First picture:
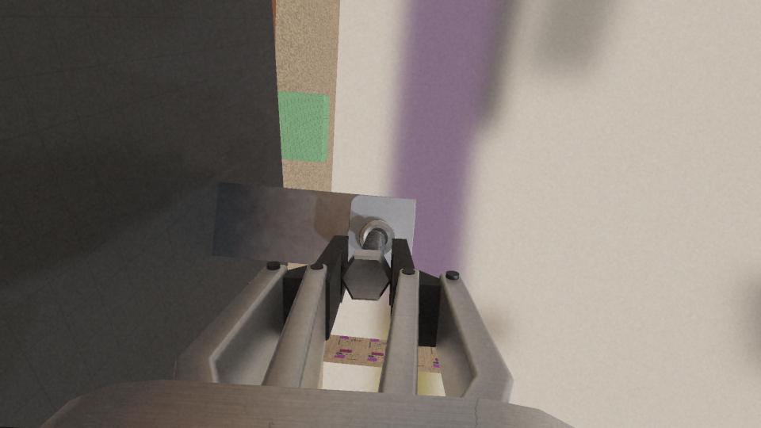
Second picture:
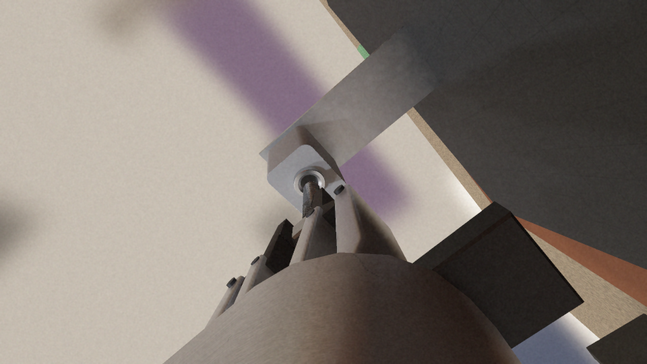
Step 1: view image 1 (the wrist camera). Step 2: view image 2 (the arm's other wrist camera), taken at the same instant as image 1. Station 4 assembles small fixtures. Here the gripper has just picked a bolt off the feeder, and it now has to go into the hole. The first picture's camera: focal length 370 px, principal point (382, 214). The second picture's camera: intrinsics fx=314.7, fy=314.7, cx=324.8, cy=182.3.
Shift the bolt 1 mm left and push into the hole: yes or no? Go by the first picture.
No. That move goes the wrong way. Tilt the bolt's back end 9 degrees up in the image, pivoting on its tip. Shift the bolt 1 mm right. Then guide it straight in.
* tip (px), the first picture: (375, 239)
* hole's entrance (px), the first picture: (377, 238)
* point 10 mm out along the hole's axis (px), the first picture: (376, 239)
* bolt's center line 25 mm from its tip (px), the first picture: (373, 249)
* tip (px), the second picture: (311, 189)
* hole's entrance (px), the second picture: (309, 184)
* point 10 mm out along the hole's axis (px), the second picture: (311, 190)
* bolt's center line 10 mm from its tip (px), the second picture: (311, 194)
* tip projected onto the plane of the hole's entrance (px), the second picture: (310, 183)
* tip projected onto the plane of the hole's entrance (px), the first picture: (376, 239)
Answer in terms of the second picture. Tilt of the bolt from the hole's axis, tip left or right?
right
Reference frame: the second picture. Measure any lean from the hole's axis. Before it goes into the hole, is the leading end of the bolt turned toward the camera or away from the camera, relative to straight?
away
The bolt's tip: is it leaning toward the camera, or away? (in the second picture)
away
